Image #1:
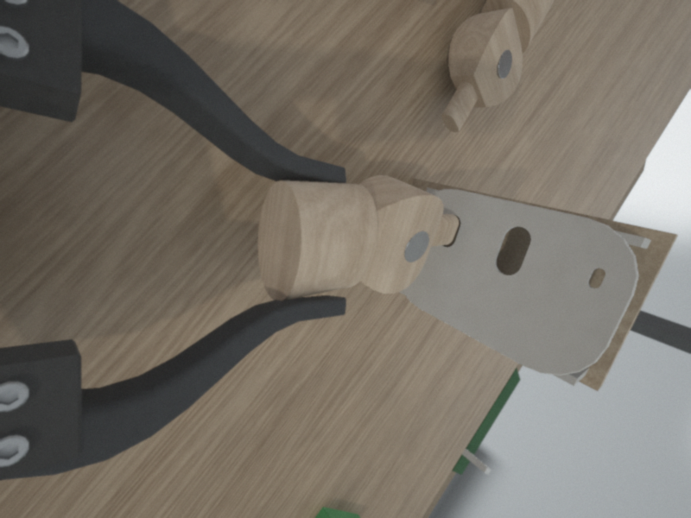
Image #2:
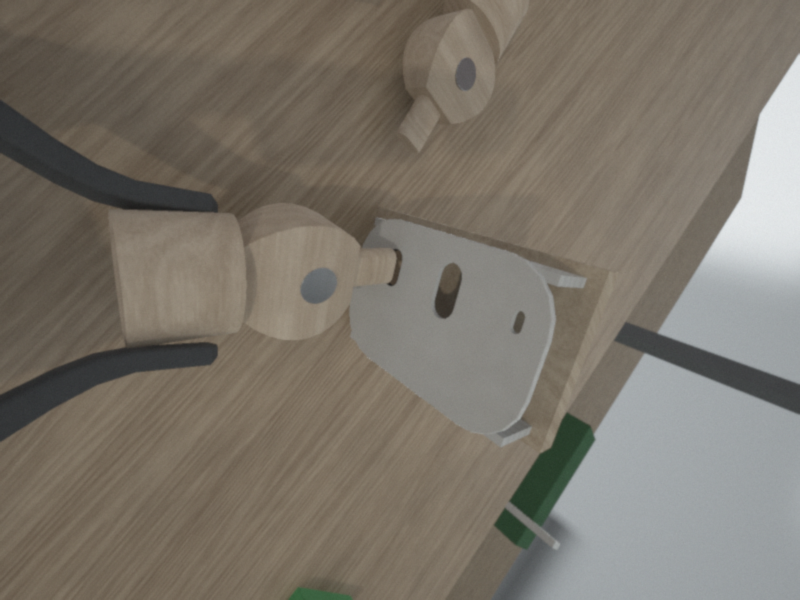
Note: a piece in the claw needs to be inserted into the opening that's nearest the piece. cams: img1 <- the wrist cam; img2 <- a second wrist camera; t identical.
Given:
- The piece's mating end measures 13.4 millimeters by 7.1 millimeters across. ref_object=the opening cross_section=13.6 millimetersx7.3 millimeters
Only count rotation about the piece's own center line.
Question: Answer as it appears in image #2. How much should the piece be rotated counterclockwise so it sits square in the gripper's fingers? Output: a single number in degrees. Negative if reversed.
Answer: 28
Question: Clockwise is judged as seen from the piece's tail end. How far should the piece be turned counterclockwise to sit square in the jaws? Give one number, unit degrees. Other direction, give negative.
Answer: 28
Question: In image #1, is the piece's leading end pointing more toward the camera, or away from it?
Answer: Away
